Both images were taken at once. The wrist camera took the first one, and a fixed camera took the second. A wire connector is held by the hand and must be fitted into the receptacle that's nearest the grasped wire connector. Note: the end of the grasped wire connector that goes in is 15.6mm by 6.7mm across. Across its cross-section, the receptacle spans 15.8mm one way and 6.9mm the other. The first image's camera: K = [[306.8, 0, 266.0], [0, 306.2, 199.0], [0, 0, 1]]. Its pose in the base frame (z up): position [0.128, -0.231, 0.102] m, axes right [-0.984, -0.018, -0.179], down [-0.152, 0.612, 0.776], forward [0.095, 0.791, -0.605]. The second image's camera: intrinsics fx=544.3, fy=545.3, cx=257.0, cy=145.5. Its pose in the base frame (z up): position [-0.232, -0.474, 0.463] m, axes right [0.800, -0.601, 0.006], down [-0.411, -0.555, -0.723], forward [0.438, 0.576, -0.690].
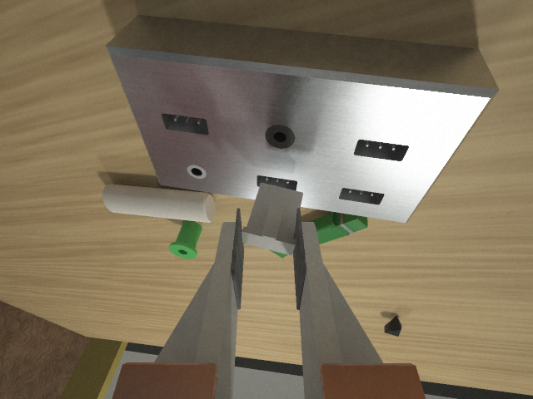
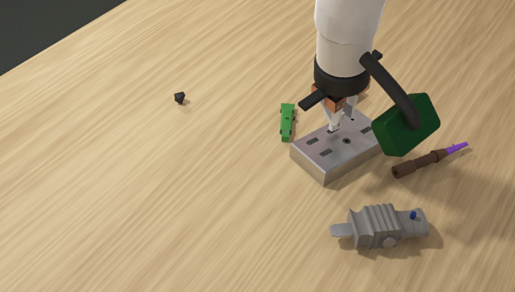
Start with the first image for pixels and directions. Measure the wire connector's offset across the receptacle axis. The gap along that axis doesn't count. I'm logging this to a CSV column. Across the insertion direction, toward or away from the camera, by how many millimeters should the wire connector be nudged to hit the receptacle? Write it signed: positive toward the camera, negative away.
-6
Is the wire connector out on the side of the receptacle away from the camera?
No
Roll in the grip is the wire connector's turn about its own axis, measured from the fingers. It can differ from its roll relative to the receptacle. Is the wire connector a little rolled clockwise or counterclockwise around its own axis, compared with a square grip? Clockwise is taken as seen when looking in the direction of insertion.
clockwise
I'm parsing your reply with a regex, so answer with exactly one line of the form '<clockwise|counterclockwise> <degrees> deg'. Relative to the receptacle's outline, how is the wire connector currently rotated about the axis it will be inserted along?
clockwise 5 deg
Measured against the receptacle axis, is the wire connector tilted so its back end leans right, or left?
left
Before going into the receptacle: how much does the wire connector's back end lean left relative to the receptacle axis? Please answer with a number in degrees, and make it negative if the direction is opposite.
3
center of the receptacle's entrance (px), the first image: (276, 183)
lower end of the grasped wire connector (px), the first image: (280, 192)
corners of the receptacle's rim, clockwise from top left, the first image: (256, 175), (297, 181), (295, 192), (257, 186)
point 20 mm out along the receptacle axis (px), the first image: (267, 225)
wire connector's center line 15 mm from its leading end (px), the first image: (272, 226)
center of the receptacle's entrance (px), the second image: (332, 130)
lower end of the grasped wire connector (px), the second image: (335, 128)
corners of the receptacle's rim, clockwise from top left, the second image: (326, 131), (335, 126), (339, 129), (330, 134)
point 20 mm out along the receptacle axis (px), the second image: (334, 117)
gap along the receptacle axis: 8 mm
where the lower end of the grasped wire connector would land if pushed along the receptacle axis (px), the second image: (334, 133)
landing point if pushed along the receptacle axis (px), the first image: (284, 175)
